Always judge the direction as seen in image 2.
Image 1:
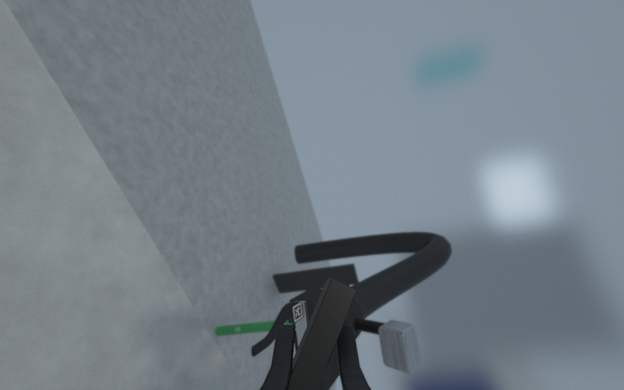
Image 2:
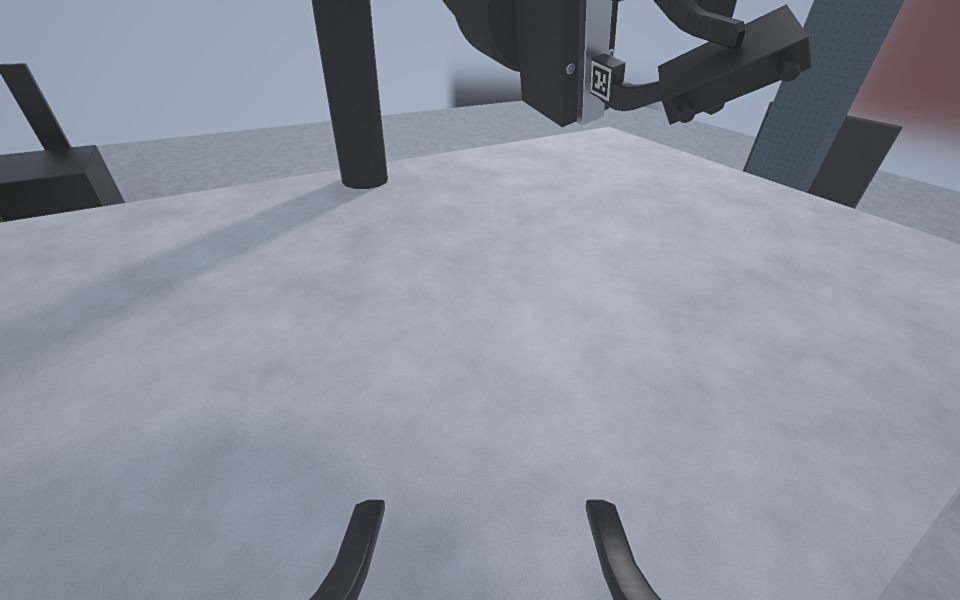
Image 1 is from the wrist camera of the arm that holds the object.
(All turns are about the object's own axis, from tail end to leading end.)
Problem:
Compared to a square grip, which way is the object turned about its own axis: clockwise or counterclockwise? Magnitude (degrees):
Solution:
24.9 degrees counterclockwise
